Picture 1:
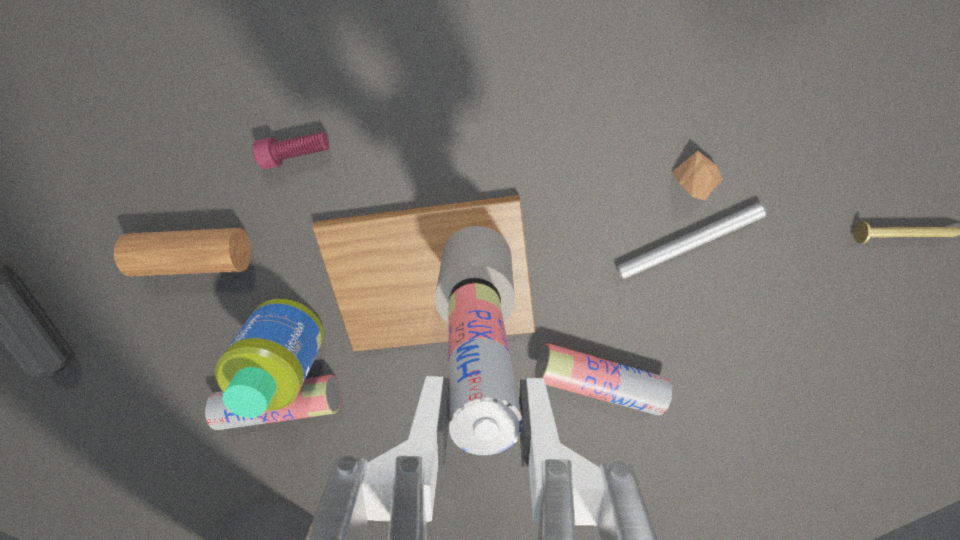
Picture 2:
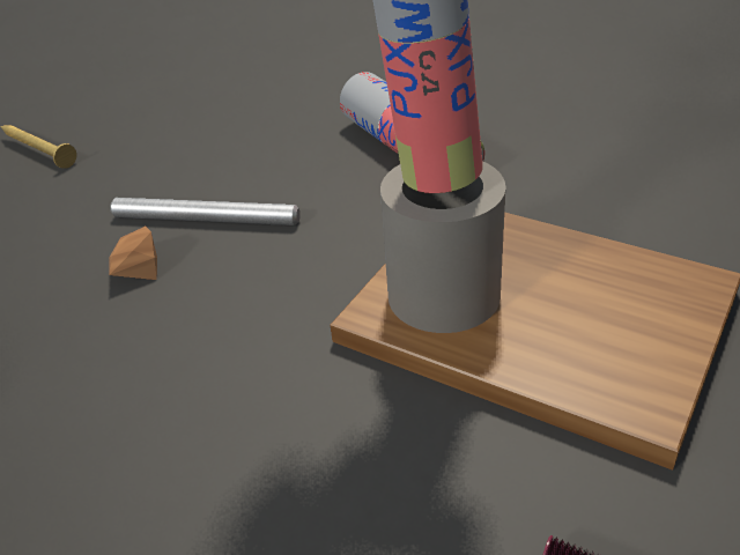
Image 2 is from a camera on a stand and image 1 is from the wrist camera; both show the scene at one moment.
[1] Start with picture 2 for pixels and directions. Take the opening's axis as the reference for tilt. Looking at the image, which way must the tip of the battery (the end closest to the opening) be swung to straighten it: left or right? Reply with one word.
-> left
